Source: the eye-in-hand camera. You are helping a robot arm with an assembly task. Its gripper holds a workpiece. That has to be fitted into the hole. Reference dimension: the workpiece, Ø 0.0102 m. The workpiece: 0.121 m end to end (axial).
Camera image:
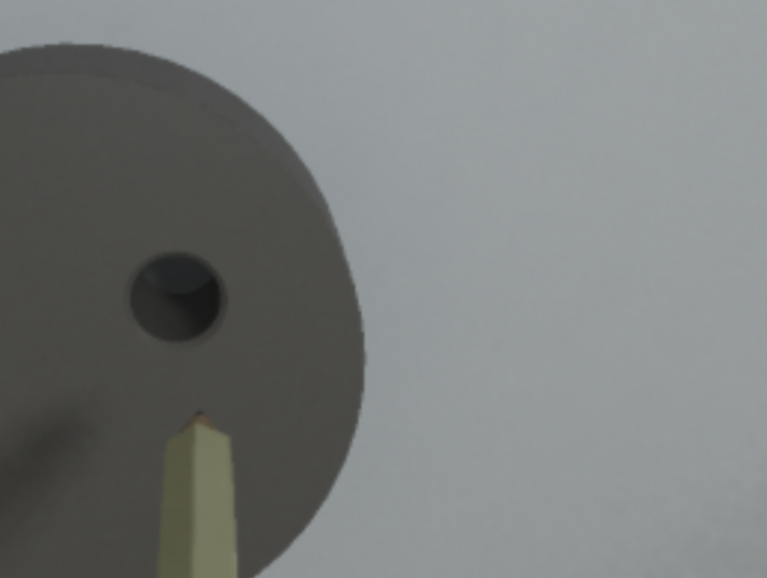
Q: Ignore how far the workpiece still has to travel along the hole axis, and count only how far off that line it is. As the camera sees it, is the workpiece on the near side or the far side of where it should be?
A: the far side
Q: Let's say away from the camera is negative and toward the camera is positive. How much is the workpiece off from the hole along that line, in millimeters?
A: -2.9 mm
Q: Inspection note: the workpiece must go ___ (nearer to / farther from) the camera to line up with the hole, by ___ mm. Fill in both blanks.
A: Nearer to, 2.9 mm
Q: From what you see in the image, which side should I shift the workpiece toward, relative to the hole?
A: The left
